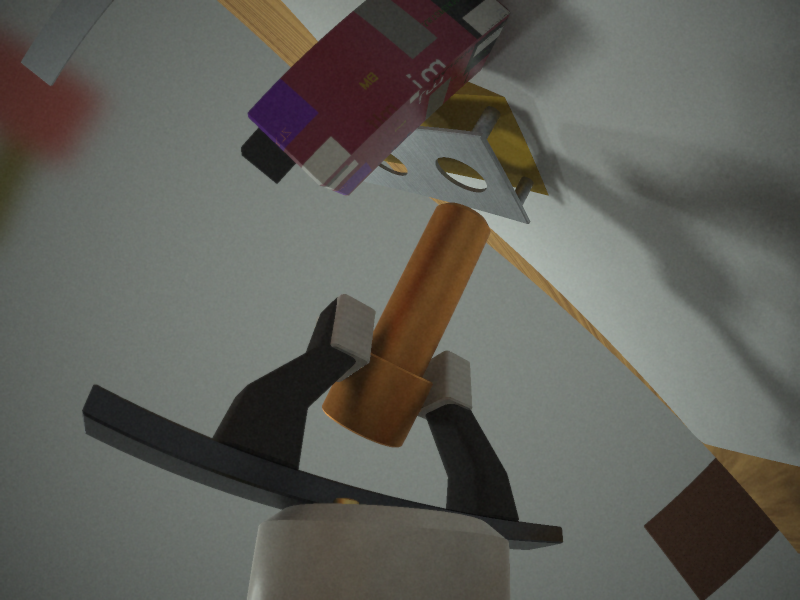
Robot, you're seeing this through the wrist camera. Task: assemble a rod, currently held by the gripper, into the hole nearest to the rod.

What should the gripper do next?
Tilt the rod's back end 3 deg left and 4 deg away from the camera, pivoting on its leading end. Move the rod 7.6 mm left and 6.7 mm away from the camera. Then guide it straight in.
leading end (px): [465, 216]
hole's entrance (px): [460, 175]
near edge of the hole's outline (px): [466, 164]
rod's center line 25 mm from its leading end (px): [430, 287]
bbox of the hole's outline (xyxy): [435, 157, 486, 192]
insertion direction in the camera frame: [0.50, -0.87, 0.07]
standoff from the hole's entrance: 14.2 mm
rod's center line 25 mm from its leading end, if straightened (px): [425, 286]
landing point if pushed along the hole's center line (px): [485, 179]
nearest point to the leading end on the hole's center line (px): [440, 209]
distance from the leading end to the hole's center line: 10.2 mm
